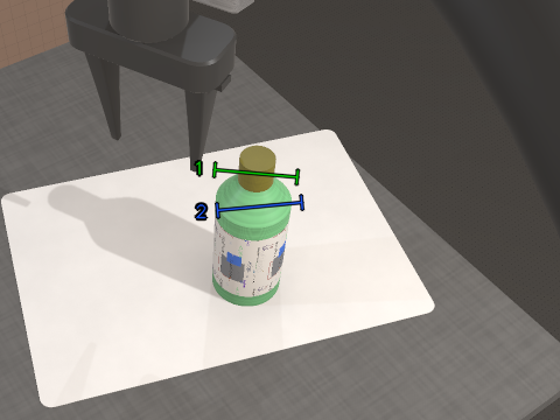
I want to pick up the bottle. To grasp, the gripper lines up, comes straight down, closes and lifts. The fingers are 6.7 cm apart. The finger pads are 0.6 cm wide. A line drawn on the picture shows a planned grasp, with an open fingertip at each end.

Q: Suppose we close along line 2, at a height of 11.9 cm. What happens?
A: It slips out of the fingers as they lift.
